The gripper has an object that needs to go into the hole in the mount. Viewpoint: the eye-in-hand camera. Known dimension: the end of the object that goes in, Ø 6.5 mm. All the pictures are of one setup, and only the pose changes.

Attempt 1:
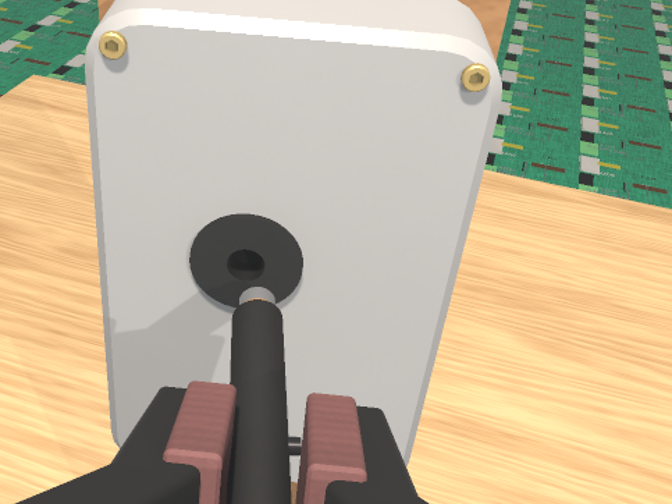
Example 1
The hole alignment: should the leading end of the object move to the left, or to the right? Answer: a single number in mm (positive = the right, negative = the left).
-3.0
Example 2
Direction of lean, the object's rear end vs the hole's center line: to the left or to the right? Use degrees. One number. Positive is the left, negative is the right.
-5
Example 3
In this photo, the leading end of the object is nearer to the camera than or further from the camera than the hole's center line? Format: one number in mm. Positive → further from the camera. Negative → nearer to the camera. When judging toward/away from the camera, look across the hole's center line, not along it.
3.0
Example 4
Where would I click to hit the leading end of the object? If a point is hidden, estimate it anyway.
(257, 300)
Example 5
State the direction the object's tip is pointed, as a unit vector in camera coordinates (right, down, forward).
[-0.01, -0.58, 0.81]

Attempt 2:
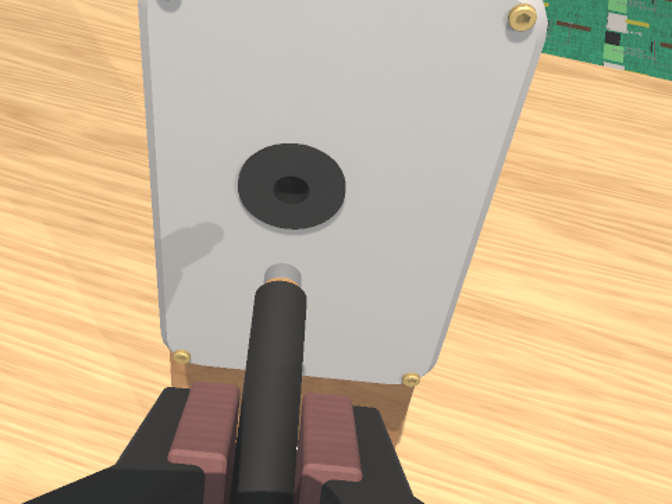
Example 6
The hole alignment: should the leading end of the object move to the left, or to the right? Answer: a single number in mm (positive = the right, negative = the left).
0.0
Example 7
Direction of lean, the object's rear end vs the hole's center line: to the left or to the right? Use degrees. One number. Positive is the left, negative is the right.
0
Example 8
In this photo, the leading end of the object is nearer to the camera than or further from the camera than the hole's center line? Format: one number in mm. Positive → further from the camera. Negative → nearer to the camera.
0.0
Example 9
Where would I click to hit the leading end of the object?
(283, 275)
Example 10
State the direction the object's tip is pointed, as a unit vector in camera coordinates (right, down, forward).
[0.09, -0.71, 0.69]

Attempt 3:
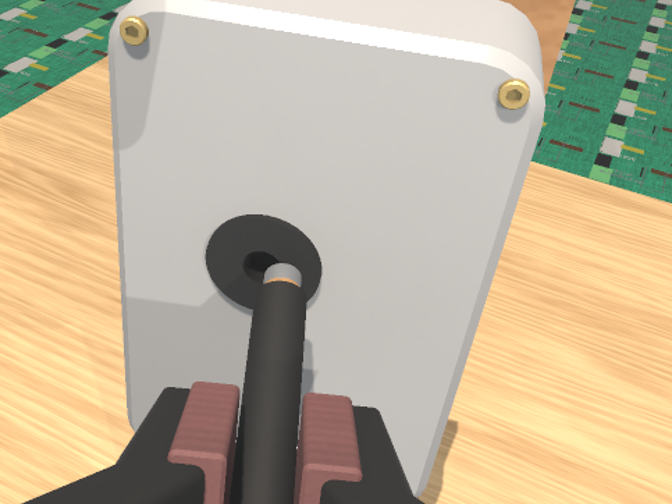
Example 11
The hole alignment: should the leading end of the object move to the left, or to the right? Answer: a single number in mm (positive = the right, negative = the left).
-3.9
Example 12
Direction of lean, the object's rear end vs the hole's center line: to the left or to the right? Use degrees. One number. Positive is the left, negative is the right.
-10
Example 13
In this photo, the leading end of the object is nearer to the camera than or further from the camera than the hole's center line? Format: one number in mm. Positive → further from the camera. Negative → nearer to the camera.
-1.3
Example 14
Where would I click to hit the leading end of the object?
(283, 275)
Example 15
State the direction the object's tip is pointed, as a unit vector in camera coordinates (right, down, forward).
[0.09, -0.71, 0.69]

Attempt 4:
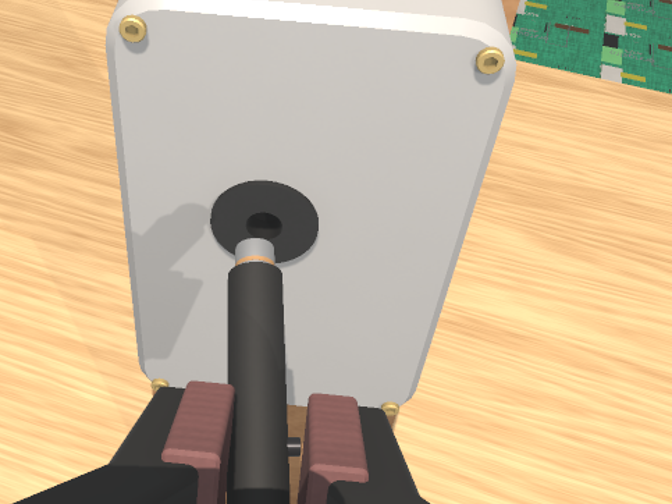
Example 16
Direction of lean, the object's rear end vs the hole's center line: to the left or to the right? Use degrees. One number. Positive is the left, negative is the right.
-7
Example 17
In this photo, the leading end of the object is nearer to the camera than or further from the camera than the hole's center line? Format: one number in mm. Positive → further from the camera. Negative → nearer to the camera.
-12.3
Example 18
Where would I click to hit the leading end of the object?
(254, 248)
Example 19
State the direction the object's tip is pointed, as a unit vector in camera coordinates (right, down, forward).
[-0.02, -0.85, 0.53]

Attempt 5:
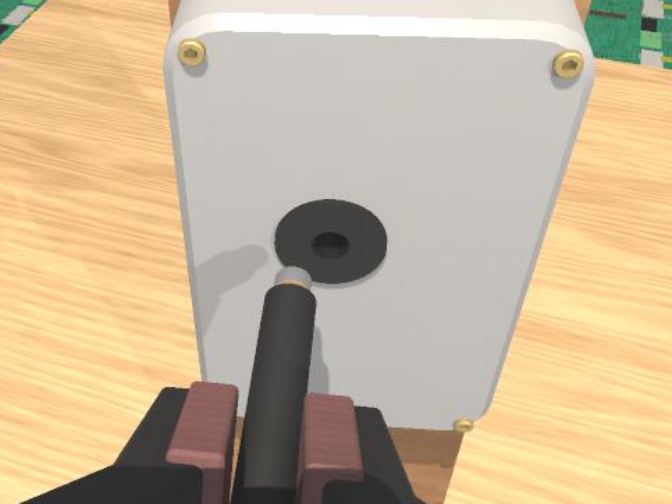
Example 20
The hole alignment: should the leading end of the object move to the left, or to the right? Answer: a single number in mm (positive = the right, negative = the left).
6.3
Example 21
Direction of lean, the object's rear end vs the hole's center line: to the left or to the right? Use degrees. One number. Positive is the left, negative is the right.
2
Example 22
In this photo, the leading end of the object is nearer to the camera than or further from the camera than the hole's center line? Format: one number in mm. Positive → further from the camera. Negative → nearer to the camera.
-2.6
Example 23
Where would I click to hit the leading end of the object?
(293, 278)
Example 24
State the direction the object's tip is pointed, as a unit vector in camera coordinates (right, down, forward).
[0.13, -0.70, 0.70]

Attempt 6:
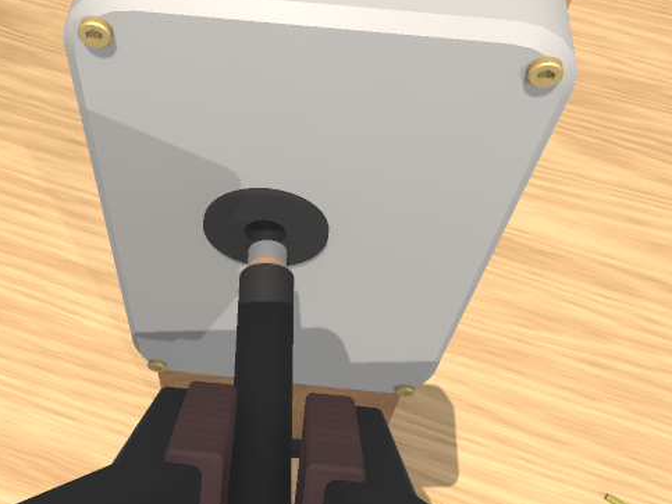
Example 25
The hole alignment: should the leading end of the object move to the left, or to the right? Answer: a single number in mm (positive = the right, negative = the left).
-0.7
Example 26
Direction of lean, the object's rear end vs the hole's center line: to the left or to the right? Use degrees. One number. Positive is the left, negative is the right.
-4
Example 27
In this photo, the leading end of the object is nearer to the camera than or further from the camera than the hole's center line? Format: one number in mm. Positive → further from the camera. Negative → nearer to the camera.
1.9
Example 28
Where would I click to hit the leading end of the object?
(267, 250)
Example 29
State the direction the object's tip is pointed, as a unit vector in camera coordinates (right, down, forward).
[0.03, -0.84, 0.54]

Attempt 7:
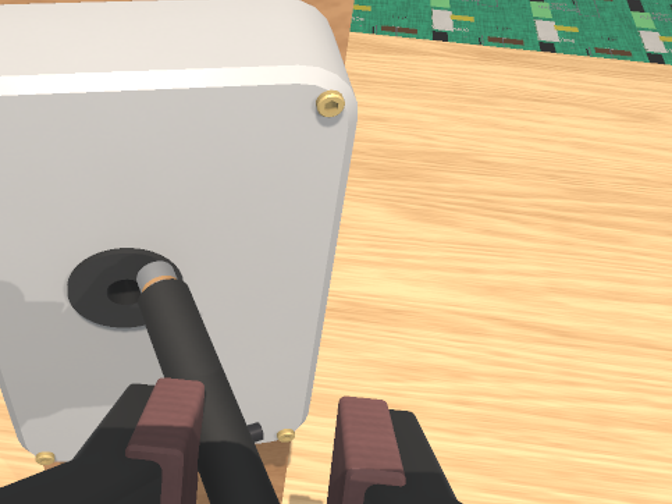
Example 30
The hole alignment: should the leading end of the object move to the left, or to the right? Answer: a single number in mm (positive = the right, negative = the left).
-5.1
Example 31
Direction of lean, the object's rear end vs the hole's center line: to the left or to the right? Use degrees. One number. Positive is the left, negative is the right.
-14
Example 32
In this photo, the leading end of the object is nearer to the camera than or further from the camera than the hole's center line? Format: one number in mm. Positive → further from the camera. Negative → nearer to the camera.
-10.1
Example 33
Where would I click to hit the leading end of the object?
(154, 273)
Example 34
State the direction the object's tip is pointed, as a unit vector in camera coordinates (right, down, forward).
[-0.36, -0.71, 0.60]

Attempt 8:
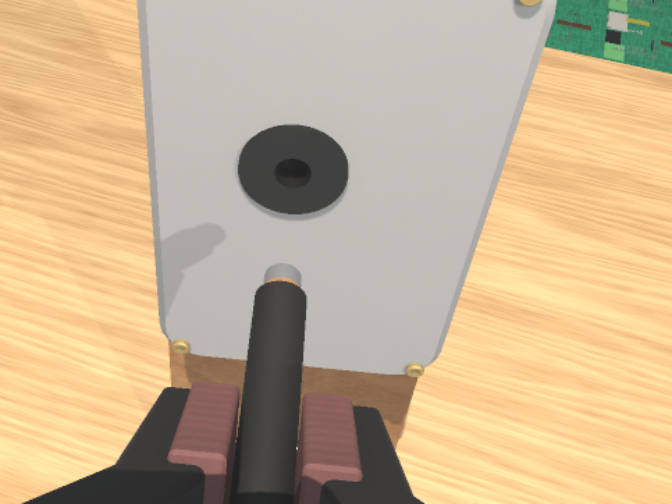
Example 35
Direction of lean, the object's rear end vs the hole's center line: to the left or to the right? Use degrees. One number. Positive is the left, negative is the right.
0
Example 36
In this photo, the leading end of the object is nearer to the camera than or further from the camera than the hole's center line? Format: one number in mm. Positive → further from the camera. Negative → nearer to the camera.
4.6
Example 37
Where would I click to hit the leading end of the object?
(283, 275)
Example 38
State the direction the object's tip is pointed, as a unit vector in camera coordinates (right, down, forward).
[0.09, -0.71, 0.69]
